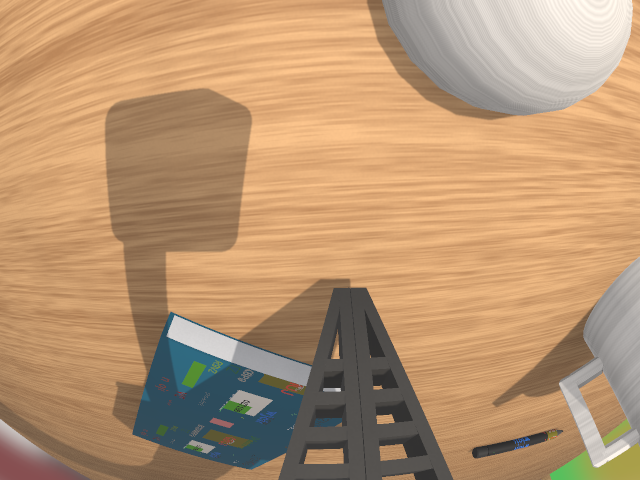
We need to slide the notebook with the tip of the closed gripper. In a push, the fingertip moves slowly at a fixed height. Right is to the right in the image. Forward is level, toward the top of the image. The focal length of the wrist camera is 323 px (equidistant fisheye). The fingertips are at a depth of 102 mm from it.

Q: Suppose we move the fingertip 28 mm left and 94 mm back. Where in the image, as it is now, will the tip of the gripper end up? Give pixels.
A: (284, 418)

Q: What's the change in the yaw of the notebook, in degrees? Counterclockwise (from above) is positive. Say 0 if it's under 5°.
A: -14

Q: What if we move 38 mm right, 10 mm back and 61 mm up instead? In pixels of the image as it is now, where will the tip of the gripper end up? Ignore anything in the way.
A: (504, 476)
